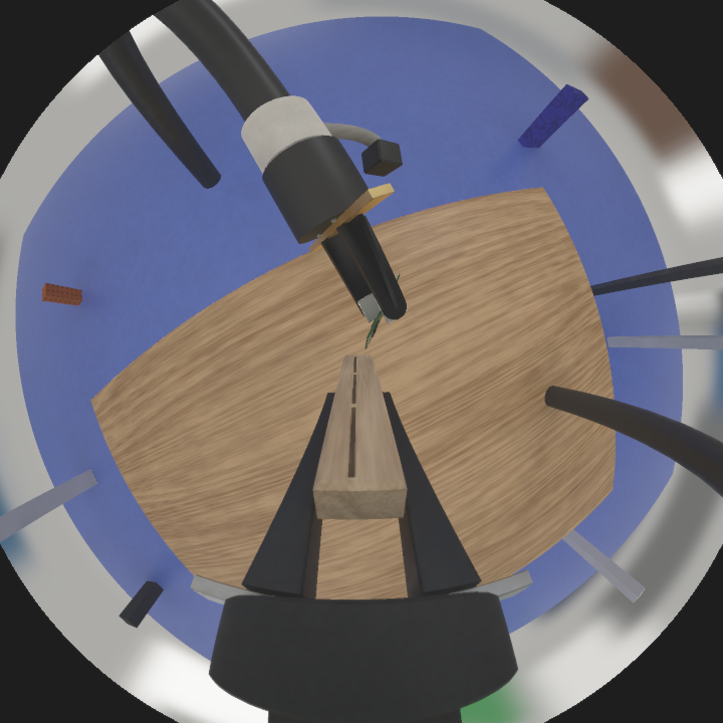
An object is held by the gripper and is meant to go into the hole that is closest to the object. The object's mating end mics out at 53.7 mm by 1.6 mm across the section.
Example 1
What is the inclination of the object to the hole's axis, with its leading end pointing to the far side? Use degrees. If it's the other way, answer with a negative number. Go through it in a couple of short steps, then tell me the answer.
If it were straight, the object would be seen about 80° from end-on
It's seen about 99° from end-on
Its back end leans 99 - 80 = 19° to the far side, so its leading end points to the near side
Answer: -19
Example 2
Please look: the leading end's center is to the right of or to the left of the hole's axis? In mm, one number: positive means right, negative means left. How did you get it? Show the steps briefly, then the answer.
Leading end at (366, 344), hole at (355, 363)
Gap along the axis ≈ 17.1 mm
Pushed straight in, it lands at (366, 366)
Its miss has a component of 11.0 px right
Scale that way ≈ 1.23 px/mm
Offset = 11.0 / 1.23 = 8.9 mm
Answer: 8.9
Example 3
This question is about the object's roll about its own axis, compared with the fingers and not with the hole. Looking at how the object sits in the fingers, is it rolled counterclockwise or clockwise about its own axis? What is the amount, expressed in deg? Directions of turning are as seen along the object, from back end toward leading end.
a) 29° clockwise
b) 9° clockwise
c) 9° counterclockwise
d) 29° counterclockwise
a
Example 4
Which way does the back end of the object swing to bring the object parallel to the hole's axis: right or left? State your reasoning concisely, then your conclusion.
Leading end at (366, 344)
20 mm back along its center line: (377, 322)
If it were straight, that would be at (366, 319)
The difference has a component of 11.4 px right
At about 1.28 px/mm, that's 11.4 / 1.28 = 8.9 mm
Its back end leans asin(8.9 / 20) = 26° that way, so its leading end points left
Answer: Left
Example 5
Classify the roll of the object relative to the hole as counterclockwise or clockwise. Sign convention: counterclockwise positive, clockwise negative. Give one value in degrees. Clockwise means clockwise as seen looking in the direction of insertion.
-5
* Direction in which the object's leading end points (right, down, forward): [-0.44, 0.89, -0.10]
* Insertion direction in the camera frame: [0.01, 0.97, 0.23]
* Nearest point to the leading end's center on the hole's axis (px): (355, 342)
